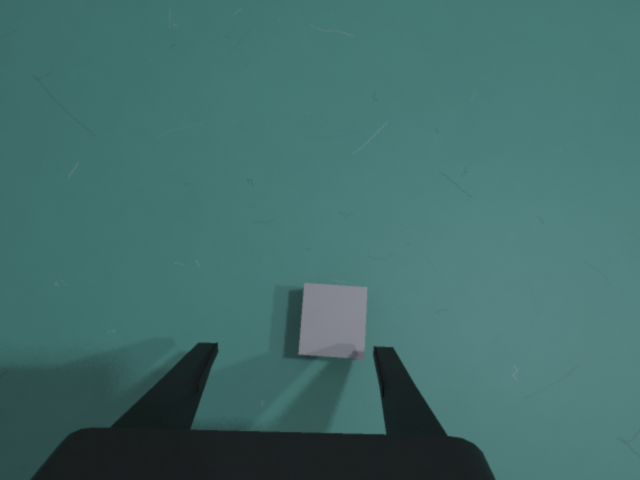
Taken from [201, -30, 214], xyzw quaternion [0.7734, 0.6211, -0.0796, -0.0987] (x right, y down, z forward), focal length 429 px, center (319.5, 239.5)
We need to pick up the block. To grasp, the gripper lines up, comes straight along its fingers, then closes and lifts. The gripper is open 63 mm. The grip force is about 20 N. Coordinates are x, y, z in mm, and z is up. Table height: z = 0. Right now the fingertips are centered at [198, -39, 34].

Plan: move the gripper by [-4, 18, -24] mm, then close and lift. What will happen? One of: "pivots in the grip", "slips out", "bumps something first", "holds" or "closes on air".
holds

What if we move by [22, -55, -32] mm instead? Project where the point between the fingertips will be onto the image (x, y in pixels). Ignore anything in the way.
[190, 423]

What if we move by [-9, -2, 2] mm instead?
[287, 326]
